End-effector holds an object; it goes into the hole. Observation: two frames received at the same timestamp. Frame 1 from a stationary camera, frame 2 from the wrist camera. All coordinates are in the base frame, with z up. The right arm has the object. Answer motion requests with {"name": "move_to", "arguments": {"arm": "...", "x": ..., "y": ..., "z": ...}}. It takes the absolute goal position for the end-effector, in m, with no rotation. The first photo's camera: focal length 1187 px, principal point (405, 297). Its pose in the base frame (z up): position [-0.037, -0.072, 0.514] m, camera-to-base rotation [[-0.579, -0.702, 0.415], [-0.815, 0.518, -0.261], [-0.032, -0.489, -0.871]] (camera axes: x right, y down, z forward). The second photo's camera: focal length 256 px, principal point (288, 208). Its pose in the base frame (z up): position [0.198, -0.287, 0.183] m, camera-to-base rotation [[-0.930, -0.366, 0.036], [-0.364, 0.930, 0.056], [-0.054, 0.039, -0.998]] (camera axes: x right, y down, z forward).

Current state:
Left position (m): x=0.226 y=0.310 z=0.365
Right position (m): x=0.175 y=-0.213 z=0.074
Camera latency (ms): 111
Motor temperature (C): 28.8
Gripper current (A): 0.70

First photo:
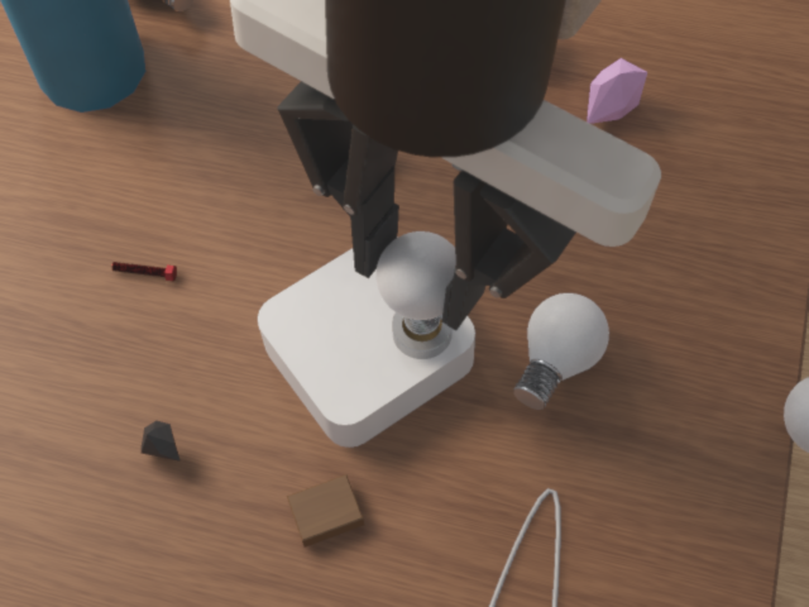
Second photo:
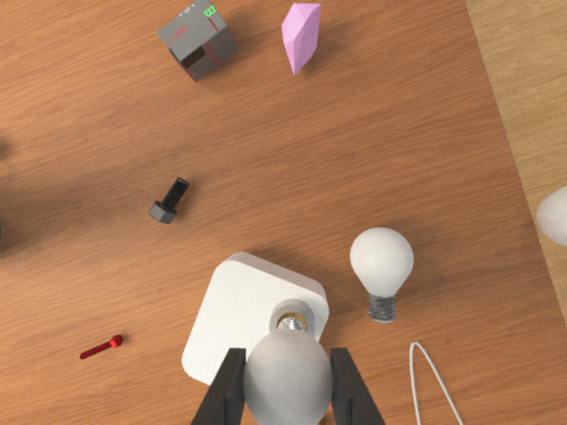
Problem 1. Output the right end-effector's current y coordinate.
-0.213 m
